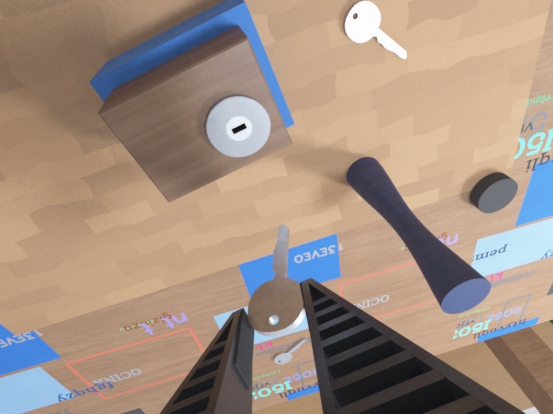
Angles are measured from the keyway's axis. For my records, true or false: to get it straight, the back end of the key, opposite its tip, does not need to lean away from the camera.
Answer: True
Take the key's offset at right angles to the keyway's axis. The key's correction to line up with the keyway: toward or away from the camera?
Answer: Toward
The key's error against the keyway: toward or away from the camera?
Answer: Away
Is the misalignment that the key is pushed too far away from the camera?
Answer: Yes
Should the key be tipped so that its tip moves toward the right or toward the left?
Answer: Its tip should move toward the left.
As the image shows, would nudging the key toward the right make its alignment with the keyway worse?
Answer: Yes
